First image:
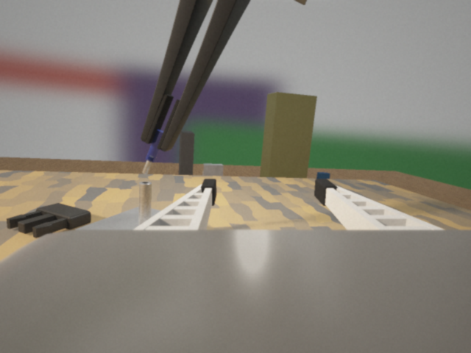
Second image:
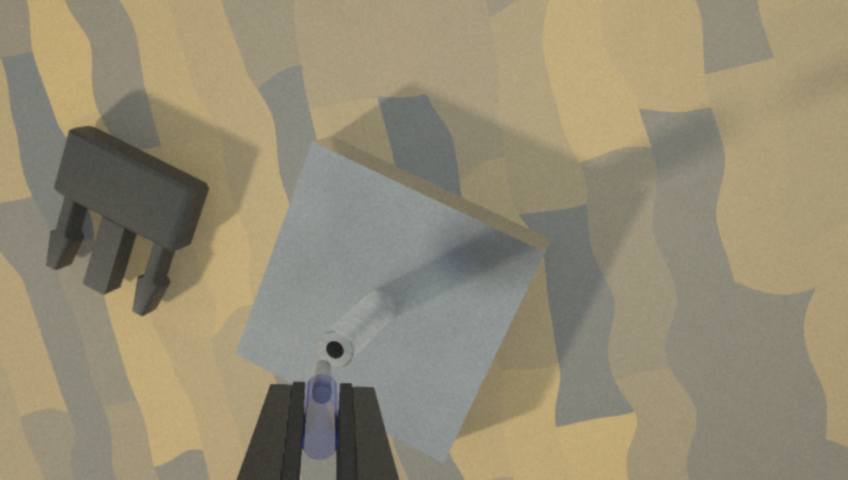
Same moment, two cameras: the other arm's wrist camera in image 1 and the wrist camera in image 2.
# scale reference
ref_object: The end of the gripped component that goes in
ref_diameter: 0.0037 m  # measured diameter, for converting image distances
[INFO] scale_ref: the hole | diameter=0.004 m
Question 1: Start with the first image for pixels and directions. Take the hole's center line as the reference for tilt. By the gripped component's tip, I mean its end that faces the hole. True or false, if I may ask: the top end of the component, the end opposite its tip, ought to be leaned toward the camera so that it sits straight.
False

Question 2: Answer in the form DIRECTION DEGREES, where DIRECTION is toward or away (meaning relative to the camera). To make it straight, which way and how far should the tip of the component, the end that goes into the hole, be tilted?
toward 8

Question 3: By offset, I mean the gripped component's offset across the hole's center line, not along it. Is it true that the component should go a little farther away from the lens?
Yes

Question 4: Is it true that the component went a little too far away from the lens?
No

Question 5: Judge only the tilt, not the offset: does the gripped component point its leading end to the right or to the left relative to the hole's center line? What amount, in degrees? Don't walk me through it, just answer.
19° left

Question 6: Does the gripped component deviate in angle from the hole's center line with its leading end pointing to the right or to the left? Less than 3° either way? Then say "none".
Left

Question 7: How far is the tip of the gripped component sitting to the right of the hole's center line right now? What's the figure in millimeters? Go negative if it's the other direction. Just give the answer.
-0.4
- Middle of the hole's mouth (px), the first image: x=145, y=182
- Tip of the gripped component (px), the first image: x=144, y=173
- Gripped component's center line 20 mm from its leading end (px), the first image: x=155, y=147
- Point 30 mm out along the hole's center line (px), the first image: x=145, y=139
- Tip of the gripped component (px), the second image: x=322, y=367
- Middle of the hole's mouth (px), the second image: x=334, y=349
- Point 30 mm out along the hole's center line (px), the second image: x=275, y=407
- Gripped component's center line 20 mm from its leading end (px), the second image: x=321, y=412
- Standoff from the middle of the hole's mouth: 7.1 mm
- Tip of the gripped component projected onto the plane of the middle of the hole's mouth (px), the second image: x=335, y=355
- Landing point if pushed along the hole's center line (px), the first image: x=144, y=183

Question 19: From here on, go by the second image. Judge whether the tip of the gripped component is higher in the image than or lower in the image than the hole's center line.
Lower
